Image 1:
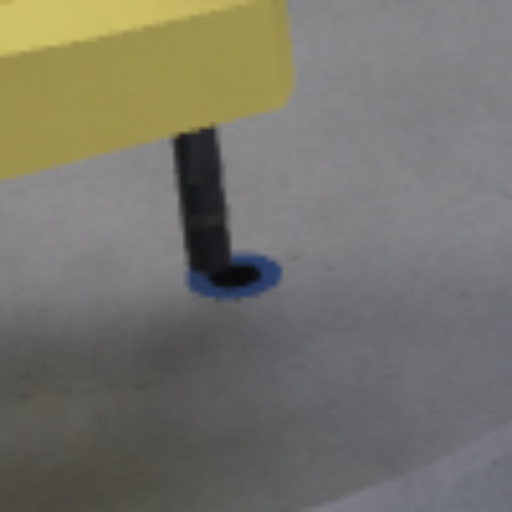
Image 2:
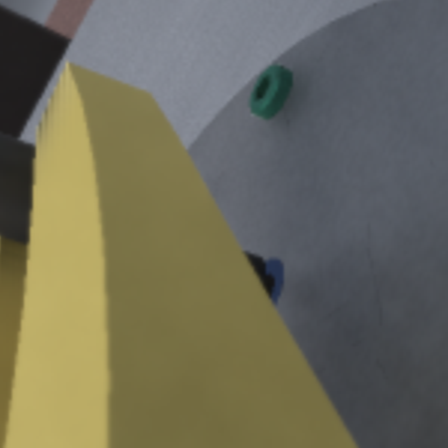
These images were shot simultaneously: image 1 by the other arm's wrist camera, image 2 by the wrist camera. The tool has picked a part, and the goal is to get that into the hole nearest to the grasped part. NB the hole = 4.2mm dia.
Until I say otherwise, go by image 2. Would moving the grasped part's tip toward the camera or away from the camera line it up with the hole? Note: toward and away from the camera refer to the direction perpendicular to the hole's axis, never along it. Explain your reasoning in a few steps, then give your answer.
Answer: Image 2: tip at [260, 275], hole at [262, 293]
Image 1: tip at [210, 269], hole at [234, 276]
Let g be the gap along the axis, d the offset away from image 2's camera, and s the offset downward in image 2
s ≈ -1.5 mm
In image 2 it looks 0.9 mm out along the axis: 0.91 g + 0.42 d = 0.9
In image 1 it looks -1.7 mm across the axis (right is positive): 0.77 d - 0.64 s = -1.7
Solving: g = 2.6 mm, d = -3.5 mm
Answer: away
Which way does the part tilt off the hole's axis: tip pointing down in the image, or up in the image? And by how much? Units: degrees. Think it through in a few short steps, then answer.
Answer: Tip at [260, 275]
20 mm back along its center line: [67, 207]
If it were straight, that would be at [75, 192]
The difference has a component of 17.7 px down in the image
At about 10.85 px/mm, that's 17.7 / 10.85 = 1.6 mm
Its tail end leans asin(1.6 / 20) = 5° that way, so its tip points up in the image
Answer: up, 5 degrees
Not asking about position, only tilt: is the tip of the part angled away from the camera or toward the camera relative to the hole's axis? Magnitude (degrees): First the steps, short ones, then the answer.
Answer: Tip at [260, 275]
20 mm back along its center line: [67, 207]
If it were straight, that would be at [75, 192]
The difference has a component of 2.4 px away from the camera
At about 2.71 px/mm, that's 2.4 / 2.71 = 0.9 mm
Its tail end leans asin(0.9 / 20) = 3° that way, so its tip points toward the camera
Answer: toward, 3 degrees
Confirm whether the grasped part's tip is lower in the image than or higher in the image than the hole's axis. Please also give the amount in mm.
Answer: higher, 1.5 mm
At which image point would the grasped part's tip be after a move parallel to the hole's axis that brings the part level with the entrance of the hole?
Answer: [282, 285]
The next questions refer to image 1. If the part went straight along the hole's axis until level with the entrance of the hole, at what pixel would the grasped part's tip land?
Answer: [213, 298]
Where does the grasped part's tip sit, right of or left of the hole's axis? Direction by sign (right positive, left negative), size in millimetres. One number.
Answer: -1.7
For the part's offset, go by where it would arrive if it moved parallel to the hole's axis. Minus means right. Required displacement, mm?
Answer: -1.7 mm
